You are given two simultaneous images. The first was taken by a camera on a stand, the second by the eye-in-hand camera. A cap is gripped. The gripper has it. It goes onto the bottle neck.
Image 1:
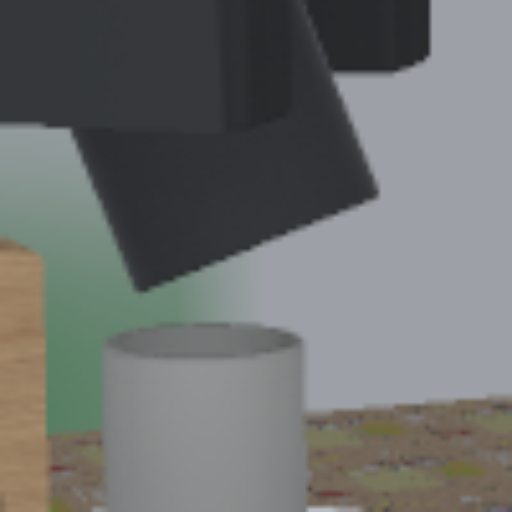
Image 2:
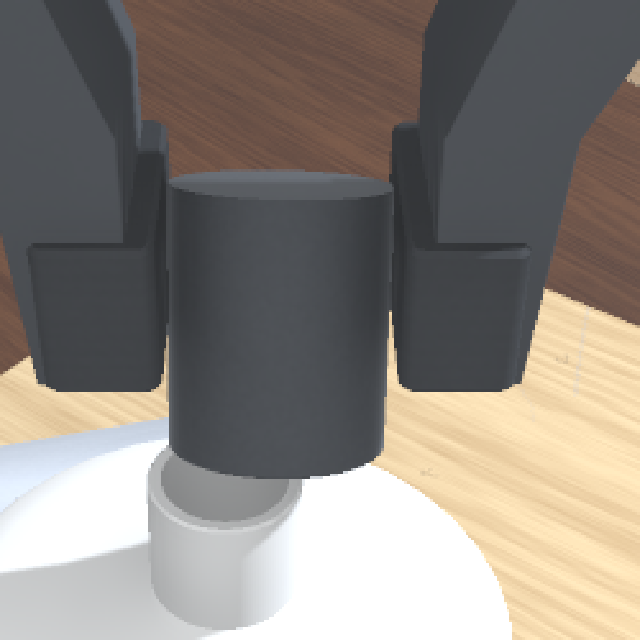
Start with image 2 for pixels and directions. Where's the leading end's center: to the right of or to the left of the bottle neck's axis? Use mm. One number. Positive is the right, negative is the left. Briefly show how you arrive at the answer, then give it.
Leading end at (276, 444), bottle neck at (225, 477)
Gap along the axis ≈ 6.9 mm
Pushed straight on, it lands at (274, 496)
Its miss has a component of 49.6 px to the right
Scale that way ≈ 9.85 px/mm
Offset = 49.6 / 9.85 = 5.0 mm
So: 5.0
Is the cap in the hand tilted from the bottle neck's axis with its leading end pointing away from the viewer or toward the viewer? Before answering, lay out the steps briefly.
If it were straight, the cap would be seen about 49° from end-on
It's seen about 72° from end-on
Its tail end leans 72 - 49 = 23° away from the viewer, so its leading end points toward the viewer
So: Toward
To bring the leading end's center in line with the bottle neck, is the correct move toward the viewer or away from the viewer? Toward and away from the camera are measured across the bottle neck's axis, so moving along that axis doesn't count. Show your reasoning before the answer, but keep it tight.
Image 2: leading end at (276, 444), bottle neck at (225, 477)
Image 1: leading end at (258, 245), bottle neck at (203, 340)
Let g be the gap along the axis, d the offset away from image 2's camera, and s the offset to the right in image 2
s ≈ 5.0 mm
In image 2 it looks 3.2 mm out along the axis: 0.74 g + 0.67 d - 0.02 s = 3.2
In image 1 it looks 4.6 mm across the axis (right is positive): -0.92 d + 0.39 s = 4.6
Solving: g = 7.1 mm, d = -2.9 mm
So: Away
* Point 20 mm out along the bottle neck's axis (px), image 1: (198, 87)
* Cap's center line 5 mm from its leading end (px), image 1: (235, 187)
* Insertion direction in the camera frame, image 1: [0.02, 0.99, 0.16]
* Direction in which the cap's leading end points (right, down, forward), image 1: [0.37, 0.93, 0.00]
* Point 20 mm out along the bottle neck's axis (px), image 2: (225, 317)
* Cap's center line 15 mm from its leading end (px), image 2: (279, 294)
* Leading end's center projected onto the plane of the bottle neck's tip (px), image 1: (260, 331)
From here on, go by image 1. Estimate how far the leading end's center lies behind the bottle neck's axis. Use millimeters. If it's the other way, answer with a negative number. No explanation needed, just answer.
3.6
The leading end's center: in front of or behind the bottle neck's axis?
Behind
